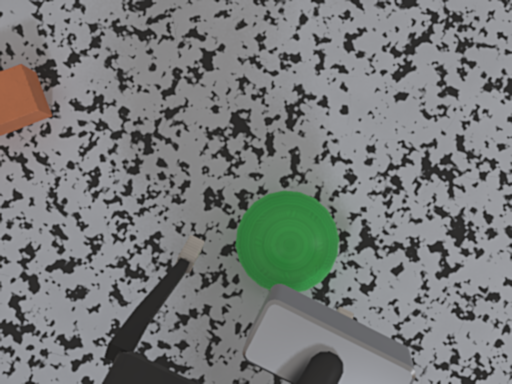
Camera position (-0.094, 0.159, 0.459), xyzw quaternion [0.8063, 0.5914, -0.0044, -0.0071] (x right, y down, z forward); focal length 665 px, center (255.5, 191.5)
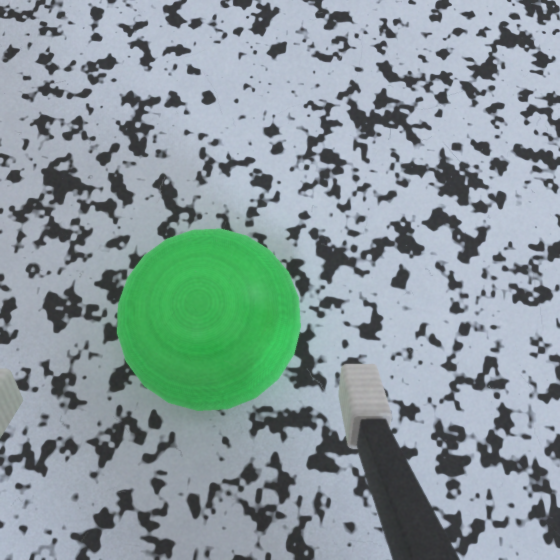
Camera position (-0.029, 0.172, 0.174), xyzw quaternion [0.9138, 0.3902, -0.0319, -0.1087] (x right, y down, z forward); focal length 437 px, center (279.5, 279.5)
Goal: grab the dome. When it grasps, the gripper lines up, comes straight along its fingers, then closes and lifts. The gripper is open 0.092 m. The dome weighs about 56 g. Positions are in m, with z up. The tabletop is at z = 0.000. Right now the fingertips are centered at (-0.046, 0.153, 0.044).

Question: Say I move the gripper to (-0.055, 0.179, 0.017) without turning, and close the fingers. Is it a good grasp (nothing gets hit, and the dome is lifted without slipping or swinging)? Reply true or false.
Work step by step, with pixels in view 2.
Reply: Open fingertips: (106, 314) and (361, 311)
Their height above the table: 0.017 m
Way in: clear.
The fingers overlap it by 0.023 m from their tips.
Width at the pads: 0.063 m
Once gripped, the pads press on it about 25° from head-on.
Weight: about 56 g
Center of mass: (207, 313)
The pads can hold that.
Answer: true
